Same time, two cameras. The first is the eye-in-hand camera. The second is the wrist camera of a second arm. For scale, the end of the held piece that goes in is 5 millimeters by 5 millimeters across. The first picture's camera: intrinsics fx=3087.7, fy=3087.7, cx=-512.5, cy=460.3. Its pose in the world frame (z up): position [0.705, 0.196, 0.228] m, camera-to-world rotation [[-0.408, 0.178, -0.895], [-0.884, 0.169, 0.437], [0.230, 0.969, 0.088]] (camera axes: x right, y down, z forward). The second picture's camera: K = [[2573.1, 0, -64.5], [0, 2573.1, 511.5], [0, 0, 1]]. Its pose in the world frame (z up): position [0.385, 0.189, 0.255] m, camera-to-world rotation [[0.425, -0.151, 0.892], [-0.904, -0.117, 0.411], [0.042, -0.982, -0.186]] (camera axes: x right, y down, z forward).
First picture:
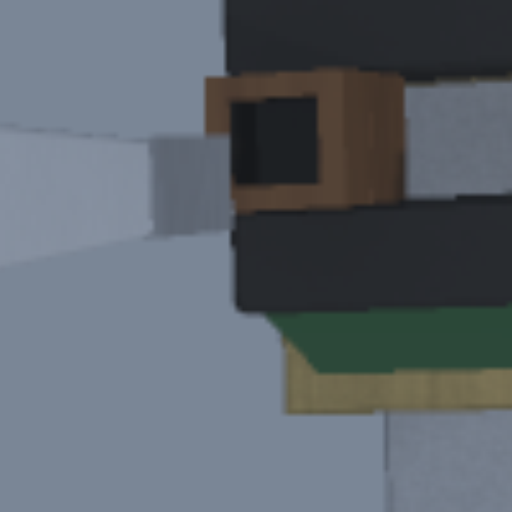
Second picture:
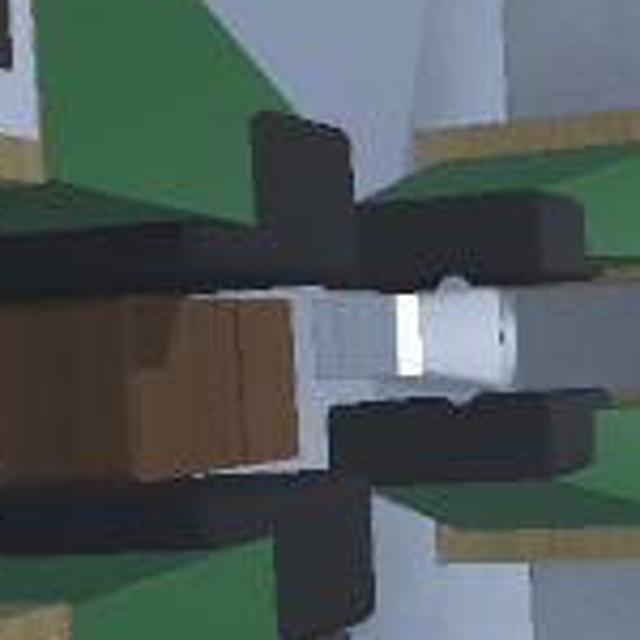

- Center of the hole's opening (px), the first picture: [274, 141]
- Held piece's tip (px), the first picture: [186, 185]
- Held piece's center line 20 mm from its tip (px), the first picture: [44, 193]
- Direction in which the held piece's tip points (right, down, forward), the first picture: [0.53, -0.09, 0.84]
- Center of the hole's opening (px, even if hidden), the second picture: [220, 383]
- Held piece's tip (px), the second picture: [354, 337]
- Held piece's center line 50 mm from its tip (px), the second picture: [451, 339]
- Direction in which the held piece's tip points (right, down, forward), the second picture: [-0.31, 0.06, -0.95]
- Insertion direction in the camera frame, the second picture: [-0.42, 0.06, -0.91]
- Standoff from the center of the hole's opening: 2.5 cm
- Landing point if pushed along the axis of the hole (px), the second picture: [222, 338]
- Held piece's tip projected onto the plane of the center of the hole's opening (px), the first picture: [280, 180]
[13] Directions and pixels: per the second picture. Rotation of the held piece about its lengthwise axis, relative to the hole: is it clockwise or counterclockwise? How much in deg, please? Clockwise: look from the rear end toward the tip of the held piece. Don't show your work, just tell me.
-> 0°
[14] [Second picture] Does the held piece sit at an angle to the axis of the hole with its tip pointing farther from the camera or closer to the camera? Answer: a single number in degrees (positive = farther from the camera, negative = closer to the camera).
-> -7
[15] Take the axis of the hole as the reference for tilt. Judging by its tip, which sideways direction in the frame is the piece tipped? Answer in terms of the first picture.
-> Right
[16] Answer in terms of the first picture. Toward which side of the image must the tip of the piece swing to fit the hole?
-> Left
